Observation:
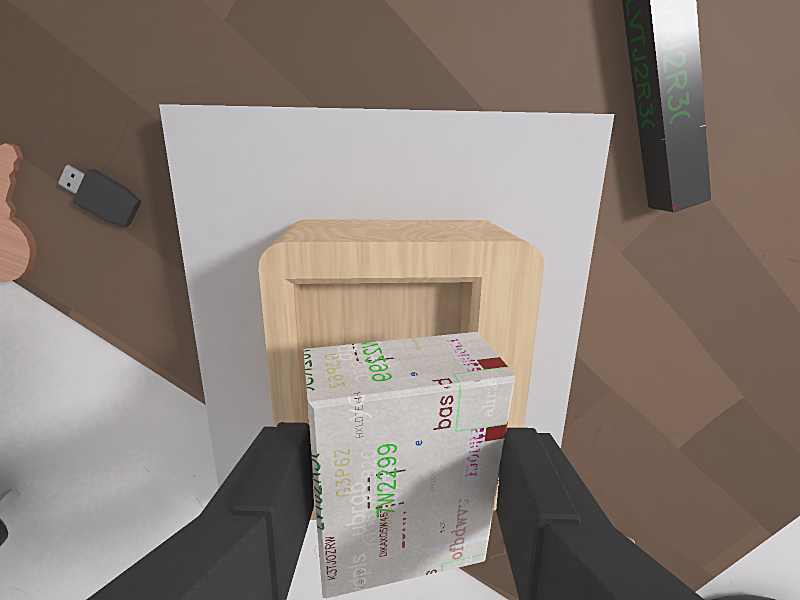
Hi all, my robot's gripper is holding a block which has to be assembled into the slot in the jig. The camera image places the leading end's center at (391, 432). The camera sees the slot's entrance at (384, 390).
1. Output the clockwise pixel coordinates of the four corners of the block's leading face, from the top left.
(307, 350), (472, 333), (454, 495), (319, 521)
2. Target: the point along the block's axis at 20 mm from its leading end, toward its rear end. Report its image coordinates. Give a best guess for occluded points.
(411, 493)
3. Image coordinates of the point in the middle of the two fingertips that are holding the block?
(405, 468)
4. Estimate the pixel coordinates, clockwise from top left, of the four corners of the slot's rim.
(292, 286), (474, 284), (460, 475), (306, 482)
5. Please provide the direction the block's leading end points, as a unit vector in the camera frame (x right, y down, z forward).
[-0.24, -0.40, 0.88]
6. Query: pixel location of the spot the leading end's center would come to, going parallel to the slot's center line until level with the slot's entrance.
(388, 403)
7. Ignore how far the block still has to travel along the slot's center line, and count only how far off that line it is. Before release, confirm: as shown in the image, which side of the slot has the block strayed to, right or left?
Right
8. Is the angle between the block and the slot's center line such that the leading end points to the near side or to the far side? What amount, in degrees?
Near side, 6.2°
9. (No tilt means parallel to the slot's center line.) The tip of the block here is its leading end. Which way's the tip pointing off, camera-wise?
Toward the camera.
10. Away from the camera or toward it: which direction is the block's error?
Away from the camera.
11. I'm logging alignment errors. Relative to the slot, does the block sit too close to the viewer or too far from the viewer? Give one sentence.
It sits too far from the viewer.
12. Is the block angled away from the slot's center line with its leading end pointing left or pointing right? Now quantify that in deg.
Left, 9.2°
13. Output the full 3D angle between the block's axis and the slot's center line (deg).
11.1°
